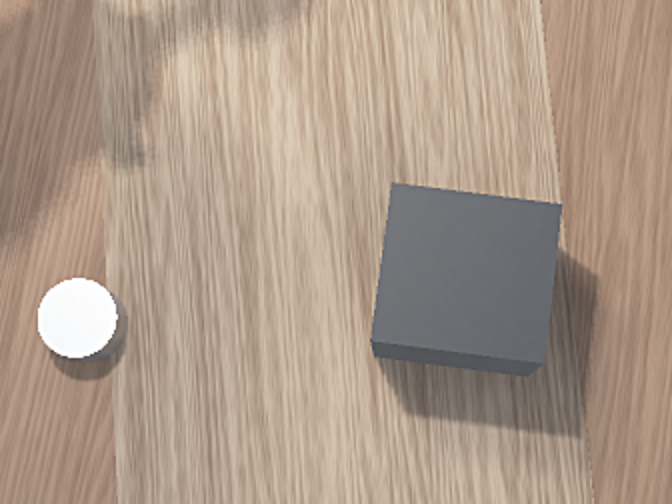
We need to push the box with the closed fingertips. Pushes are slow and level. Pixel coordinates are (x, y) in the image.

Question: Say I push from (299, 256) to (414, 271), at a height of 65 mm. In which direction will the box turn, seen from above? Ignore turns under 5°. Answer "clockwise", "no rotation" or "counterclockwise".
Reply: no rotation
